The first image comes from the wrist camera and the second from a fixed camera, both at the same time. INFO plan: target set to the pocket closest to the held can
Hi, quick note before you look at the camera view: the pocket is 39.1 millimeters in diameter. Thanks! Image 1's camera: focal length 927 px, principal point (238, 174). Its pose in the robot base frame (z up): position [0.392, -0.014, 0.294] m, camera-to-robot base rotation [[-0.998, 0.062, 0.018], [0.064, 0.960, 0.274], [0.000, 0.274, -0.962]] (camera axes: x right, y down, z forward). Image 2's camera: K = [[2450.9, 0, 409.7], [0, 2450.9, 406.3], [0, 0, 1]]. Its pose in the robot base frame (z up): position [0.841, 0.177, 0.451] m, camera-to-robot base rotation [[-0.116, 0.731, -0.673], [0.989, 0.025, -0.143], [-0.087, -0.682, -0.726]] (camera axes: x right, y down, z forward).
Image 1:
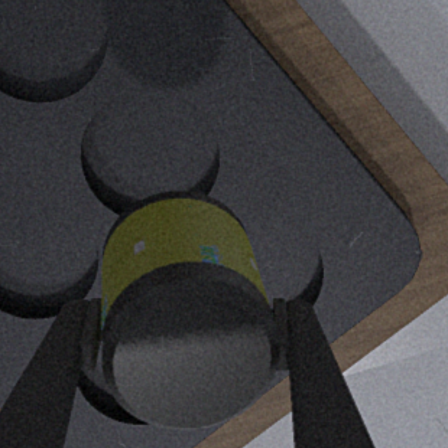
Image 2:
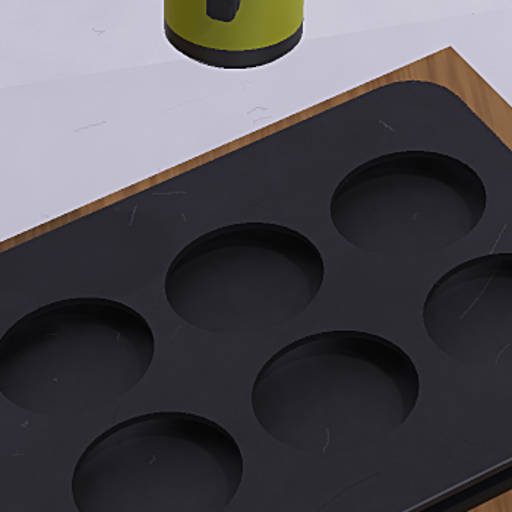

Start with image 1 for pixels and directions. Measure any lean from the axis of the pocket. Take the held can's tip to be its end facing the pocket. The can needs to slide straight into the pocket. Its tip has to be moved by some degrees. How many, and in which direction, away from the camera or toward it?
5 degrees, away from the camera.
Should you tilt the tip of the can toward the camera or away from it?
away
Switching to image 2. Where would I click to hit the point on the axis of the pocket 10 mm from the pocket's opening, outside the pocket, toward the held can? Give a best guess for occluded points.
(238, 246)
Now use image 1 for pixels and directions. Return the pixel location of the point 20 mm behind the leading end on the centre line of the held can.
(183, 301)
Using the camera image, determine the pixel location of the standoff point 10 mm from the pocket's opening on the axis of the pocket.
(146, 167)
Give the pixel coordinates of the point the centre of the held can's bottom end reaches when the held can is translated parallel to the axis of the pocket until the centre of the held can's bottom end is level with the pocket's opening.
(191, 171)
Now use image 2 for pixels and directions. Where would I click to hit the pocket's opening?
(244, 276)
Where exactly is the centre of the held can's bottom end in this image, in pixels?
(233, 35)
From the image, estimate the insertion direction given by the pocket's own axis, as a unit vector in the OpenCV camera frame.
[0.09, 0.68, 0.73]
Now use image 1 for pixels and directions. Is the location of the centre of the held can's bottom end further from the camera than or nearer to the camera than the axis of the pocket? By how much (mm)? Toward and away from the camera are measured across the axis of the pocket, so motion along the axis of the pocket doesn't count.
0.8 mm further
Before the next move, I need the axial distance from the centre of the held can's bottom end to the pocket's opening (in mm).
65.2
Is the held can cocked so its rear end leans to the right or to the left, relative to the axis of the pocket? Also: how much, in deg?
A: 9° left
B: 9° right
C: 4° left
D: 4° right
B
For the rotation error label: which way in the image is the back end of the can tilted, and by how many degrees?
Right, 9°
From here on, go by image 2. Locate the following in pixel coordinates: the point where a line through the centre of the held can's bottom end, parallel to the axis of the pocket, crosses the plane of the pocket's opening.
(270, 245)
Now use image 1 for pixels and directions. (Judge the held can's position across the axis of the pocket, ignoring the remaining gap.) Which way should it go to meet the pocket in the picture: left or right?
Left
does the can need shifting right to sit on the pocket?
no
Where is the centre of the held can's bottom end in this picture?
(176, 253)
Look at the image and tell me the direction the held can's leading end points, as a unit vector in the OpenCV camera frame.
[-0.13, -0.39, 0.91]
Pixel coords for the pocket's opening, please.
(150, 157)
